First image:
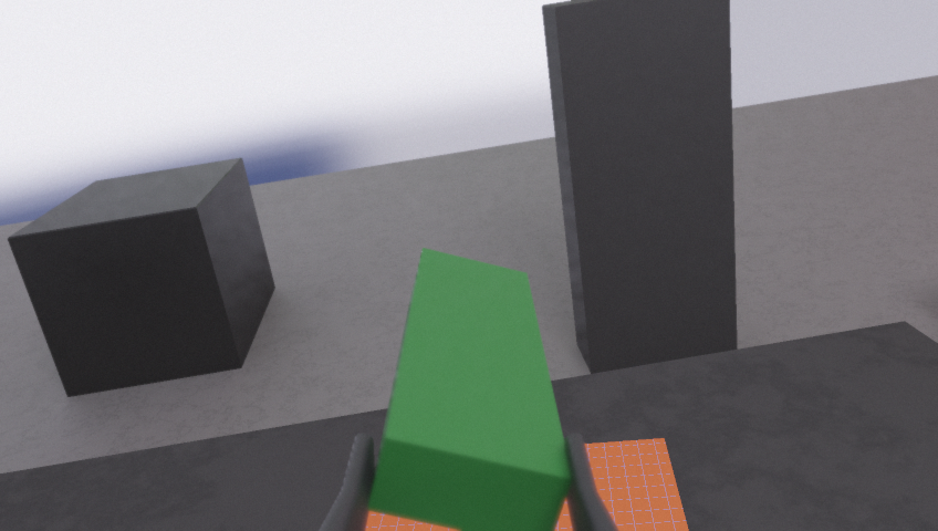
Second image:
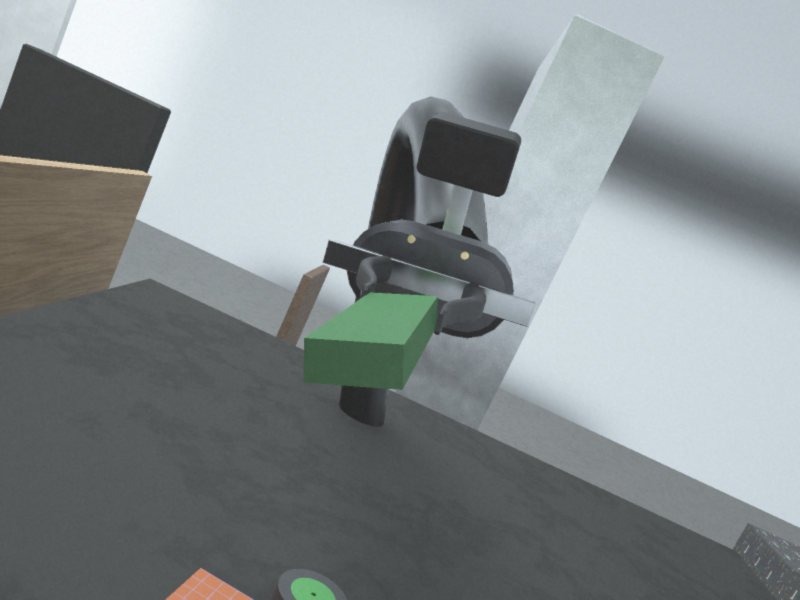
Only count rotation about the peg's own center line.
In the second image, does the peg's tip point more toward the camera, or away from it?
toward

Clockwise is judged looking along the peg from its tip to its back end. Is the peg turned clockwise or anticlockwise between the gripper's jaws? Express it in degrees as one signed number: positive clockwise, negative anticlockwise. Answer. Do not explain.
-14
